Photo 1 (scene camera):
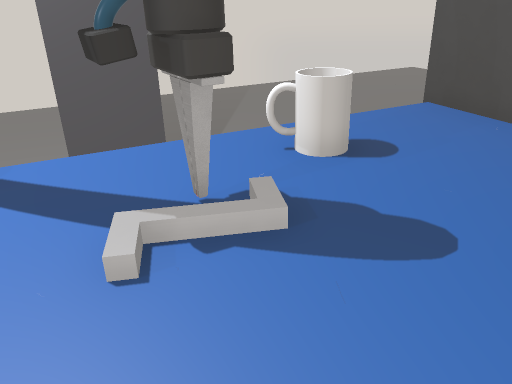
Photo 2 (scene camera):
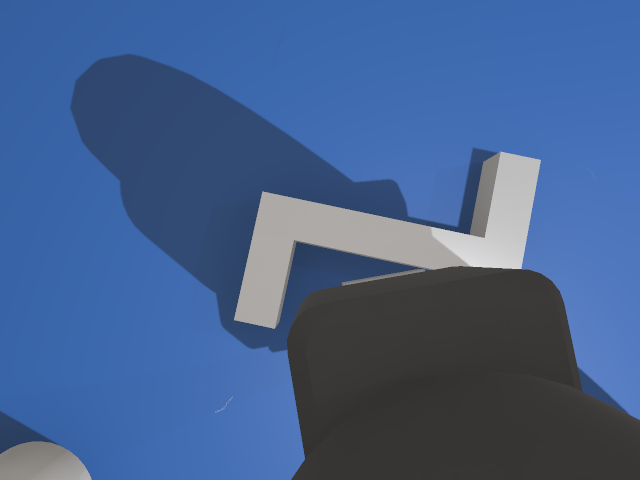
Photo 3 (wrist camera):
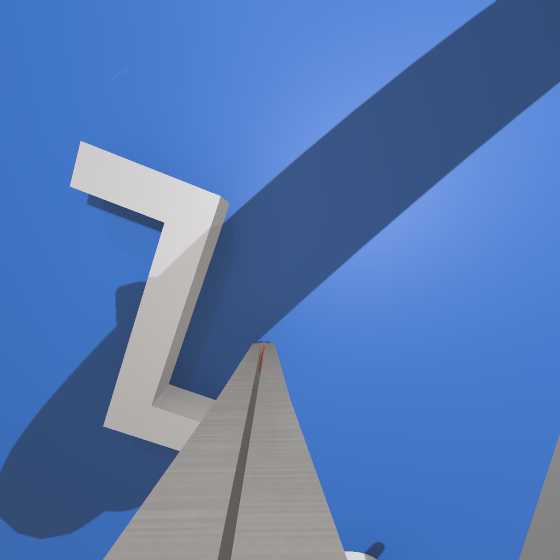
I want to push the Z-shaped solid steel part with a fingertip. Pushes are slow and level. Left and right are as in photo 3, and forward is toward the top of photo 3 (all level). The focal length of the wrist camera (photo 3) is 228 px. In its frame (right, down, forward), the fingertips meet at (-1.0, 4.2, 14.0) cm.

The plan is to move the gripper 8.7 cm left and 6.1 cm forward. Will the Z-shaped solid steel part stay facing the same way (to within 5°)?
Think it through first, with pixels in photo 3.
The push goes from (264, 348) to (110, 249).
In photo 3, it goes mostly left.
The center of mass is at (166, 314). Projected to the push's height, it's at (170, 312).
The push's line passes above the center of mass.
Pushing left, above the center of mass, turns it counterclockwise.
Answer: No
